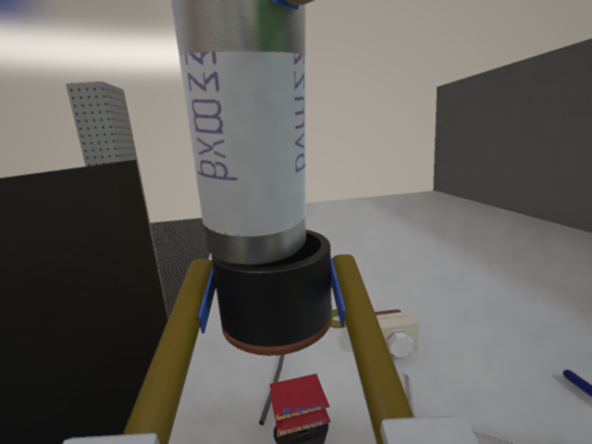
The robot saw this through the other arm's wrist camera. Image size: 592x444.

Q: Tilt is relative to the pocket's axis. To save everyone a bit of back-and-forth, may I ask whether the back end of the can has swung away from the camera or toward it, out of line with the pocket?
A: Toward
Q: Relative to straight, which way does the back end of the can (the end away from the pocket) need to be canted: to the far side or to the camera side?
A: Far side
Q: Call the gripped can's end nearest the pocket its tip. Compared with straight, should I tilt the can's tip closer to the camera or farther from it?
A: Closer to the camera.
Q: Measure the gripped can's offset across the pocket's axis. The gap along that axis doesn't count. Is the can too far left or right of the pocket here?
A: left
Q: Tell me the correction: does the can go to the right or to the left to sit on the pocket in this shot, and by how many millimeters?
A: To the right, 6.3 millimeters
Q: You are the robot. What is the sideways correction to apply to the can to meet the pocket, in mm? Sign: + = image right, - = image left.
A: +6.3 mm
